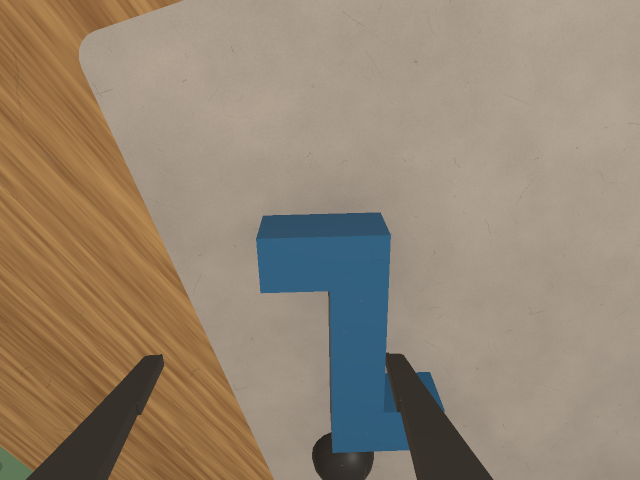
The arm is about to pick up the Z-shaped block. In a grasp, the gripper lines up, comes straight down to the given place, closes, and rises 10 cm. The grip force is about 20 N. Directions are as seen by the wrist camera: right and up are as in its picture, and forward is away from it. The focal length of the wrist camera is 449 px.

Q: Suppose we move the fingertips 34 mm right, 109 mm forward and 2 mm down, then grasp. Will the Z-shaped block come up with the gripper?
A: Yes.

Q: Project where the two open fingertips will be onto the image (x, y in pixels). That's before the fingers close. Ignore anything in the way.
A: [300, 308] and [419, 308]

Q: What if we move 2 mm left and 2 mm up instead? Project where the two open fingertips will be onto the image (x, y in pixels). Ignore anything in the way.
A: [155, 351] and [377, 349]

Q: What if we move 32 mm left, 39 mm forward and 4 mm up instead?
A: [114, 320] and [285, 319]

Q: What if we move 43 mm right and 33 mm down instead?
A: [314, 475] and [535, 472]

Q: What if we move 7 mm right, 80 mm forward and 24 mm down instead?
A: [239, 365] and [375, 364]
